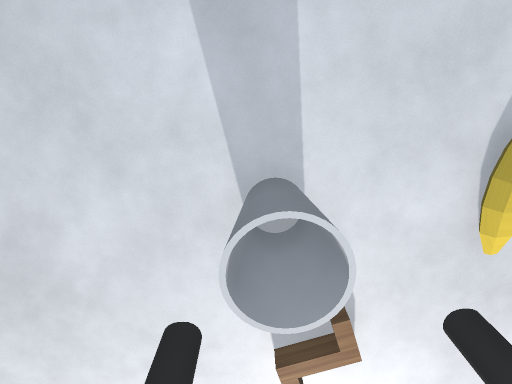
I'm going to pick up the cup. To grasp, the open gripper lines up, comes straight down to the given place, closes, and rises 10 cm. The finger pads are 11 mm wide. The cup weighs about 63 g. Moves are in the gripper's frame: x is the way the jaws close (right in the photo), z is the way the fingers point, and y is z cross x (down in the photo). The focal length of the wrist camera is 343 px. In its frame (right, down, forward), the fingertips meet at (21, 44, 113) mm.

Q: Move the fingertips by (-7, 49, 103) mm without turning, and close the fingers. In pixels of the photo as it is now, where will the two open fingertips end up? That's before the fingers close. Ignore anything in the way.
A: (221, 288) and (340, 283)

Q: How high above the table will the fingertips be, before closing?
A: 57 mm

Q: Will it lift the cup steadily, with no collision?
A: No.

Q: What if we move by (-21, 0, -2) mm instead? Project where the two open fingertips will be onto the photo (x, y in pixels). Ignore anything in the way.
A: (137, 340) and (379, 329)

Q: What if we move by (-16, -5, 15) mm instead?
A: (164, 295) and (376, 285)
